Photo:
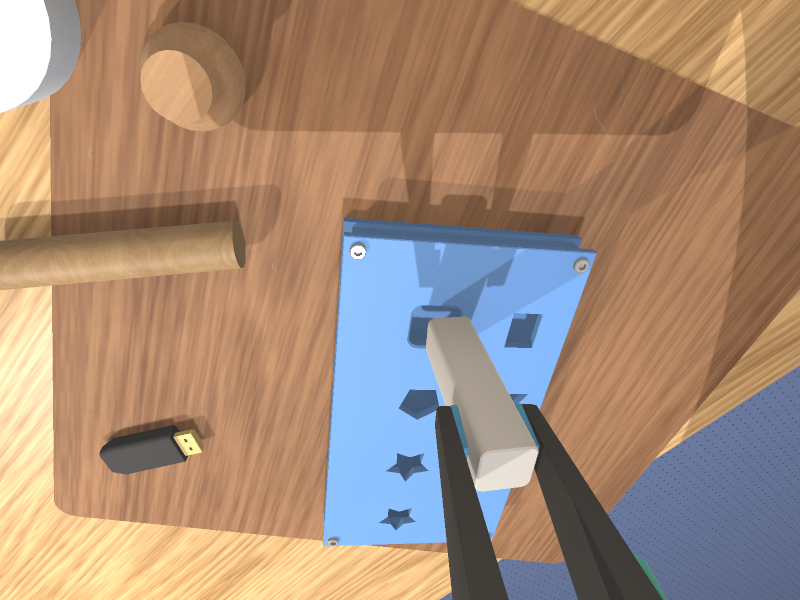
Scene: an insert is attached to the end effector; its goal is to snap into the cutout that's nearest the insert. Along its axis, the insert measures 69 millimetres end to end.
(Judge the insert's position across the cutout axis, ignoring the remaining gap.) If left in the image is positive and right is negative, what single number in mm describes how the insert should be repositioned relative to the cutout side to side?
+4 mm
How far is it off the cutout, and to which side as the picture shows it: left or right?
4 mm to the right
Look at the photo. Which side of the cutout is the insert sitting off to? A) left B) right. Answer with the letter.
B
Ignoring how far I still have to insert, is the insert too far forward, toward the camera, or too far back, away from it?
It's too far back.
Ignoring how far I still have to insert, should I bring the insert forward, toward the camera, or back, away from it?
I should bring it forward.
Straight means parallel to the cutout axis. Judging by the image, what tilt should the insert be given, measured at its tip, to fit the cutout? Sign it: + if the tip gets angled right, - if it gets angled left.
3°
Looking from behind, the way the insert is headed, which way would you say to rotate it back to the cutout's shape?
Clockwise.
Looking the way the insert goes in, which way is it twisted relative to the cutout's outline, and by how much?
Counterclockwise, 4°
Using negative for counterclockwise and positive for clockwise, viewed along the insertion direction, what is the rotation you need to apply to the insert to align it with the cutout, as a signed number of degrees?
+4°
